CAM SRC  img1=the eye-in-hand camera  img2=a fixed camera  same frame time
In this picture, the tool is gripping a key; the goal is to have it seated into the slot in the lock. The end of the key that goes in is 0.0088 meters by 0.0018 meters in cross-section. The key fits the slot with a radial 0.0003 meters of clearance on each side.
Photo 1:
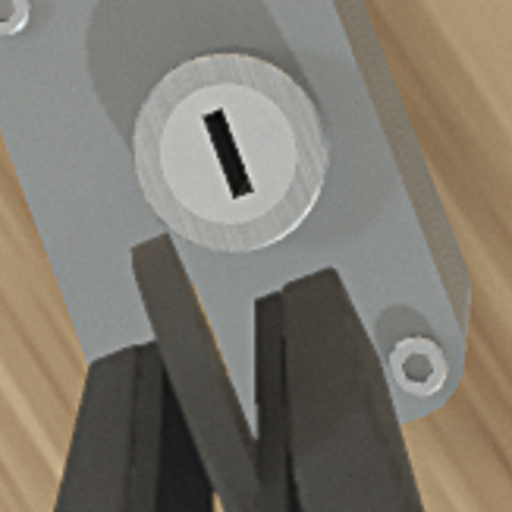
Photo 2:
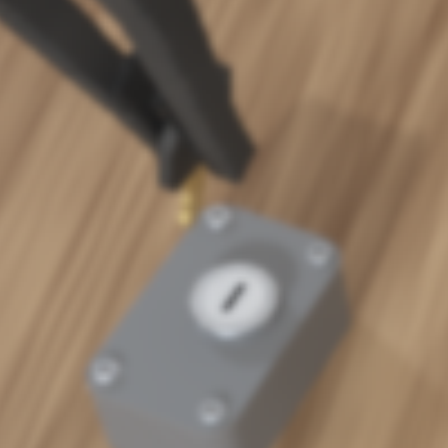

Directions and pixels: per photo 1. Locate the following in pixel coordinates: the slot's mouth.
(227,153)

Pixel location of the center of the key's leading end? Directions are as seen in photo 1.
(200,327)

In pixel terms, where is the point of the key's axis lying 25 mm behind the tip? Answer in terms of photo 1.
(214,388)

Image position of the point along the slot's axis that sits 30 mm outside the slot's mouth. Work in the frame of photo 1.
(183,216)

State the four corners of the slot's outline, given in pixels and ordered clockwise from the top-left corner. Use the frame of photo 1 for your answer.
(201,115), (222,107), (254,191), (233,199)

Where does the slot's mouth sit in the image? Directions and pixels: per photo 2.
(233,297)

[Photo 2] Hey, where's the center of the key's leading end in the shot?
(190,223)

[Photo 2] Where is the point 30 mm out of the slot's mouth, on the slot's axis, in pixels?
(215,220)

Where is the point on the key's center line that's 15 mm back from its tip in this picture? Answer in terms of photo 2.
(192,186)

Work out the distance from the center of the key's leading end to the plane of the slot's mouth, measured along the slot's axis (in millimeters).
38.4

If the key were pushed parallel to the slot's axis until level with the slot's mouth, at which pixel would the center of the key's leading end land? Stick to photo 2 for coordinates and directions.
(215,322)

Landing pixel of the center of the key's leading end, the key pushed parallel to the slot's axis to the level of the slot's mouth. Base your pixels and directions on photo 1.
(255,228)

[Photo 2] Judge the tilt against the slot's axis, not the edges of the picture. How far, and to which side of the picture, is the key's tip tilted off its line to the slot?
9.4° to the left

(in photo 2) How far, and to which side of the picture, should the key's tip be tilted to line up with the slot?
9.4° to the right

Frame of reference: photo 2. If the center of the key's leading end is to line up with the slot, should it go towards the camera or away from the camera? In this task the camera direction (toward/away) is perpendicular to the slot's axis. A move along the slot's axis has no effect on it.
away

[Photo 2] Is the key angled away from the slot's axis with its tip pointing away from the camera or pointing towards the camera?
away

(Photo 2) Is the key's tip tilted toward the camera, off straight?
No.

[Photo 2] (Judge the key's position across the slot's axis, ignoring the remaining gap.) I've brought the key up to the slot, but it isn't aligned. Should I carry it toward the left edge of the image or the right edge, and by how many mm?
The right edge, 5.6 mm

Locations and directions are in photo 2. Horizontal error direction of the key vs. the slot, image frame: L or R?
L

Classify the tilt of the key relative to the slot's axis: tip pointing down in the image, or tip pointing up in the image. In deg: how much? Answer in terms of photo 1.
4.9° down

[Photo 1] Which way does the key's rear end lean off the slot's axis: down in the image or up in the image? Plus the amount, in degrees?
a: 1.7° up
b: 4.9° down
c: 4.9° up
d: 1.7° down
c
